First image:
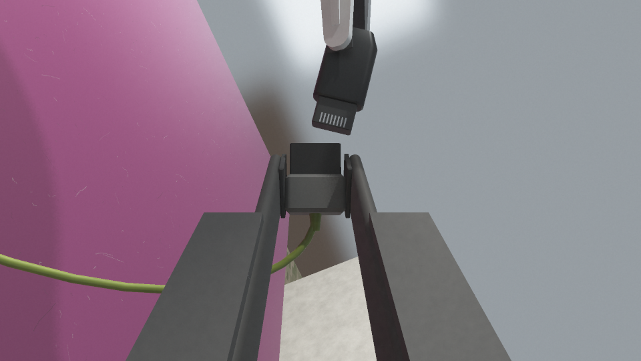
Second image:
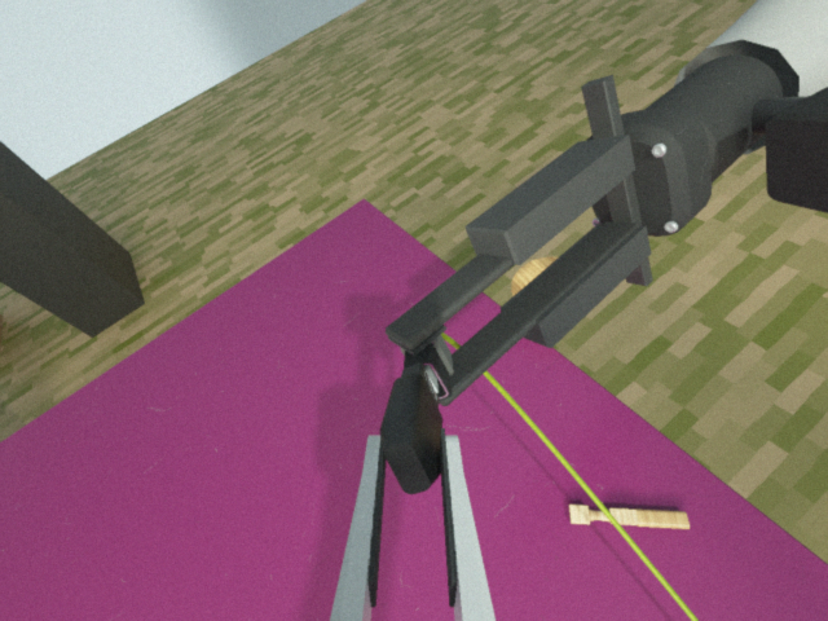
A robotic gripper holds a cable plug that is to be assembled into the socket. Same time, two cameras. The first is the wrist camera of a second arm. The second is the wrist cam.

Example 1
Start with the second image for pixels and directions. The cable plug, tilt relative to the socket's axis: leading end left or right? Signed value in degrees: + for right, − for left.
5

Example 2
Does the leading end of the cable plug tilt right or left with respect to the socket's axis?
Right

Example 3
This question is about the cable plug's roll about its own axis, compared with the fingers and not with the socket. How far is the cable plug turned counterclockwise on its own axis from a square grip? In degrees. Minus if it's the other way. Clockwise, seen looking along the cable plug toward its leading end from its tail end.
24

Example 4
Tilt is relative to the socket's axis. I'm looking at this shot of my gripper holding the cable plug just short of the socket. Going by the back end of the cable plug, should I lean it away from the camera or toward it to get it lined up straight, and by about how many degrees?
Away from the camera, 14°

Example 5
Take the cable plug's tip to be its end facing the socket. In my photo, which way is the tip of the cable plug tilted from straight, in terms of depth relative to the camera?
Away from the camera

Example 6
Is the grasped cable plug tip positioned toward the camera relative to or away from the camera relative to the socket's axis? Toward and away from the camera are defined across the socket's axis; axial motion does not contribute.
Toward

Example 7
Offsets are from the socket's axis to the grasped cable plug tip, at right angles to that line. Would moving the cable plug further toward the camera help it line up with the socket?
No

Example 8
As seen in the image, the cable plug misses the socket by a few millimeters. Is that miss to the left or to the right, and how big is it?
To the left, 2.4 mm

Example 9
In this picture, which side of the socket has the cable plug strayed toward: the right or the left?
It has strayed toward the left.
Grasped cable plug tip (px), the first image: [331, 128]
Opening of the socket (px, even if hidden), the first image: [315, 146]
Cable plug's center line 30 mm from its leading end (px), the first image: [350, 53]
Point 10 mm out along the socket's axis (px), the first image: [315, 120]
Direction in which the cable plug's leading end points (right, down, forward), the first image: [-0.25, 0.96, -0.14]
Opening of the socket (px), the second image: [428, 383]
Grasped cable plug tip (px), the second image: [421, 385]
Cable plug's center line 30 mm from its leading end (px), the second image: [411, 445]
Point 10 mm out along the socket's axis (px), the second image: [429, 405]
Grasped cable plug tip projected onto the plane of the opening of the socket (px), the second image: [420, 371]
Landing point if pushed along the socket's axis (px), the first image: [331, 147]

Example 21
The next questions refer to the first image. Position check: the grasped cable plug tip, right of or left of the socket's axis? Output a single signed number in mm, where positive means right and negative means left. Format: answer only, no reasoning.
5.8

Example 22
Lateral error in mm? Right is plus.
5.8 mm
